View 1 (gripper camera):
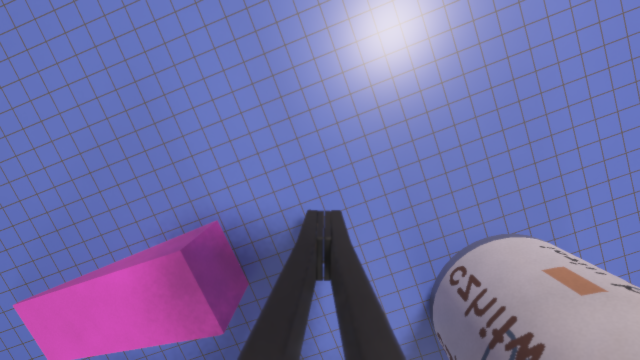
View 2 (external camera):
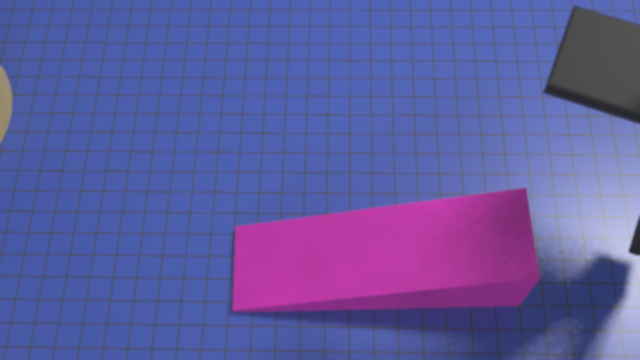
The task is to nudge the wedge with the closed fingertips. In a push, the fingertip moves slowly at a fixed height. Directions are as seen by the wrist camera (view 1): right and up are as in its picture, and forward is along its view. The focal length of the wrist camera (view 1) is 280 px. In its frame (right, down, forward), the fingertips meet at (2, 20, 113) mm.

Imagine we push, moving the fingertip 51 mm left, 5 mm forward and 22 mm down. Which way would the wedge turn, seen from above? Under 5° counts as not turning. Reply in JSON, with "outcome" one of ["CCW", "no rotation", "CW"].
{"outcome": "no rotation"}

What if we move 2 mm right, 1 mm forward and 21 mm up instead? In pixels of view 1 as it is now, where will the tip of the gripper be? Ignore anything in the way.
(328, 177)

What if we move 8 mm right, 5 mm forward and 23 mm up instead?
(342, 173)

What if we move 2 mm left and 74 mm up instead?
(319, 45)

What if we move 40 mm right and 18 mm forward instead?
(408, 222)

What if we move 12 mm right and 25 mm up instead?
(354, 166)
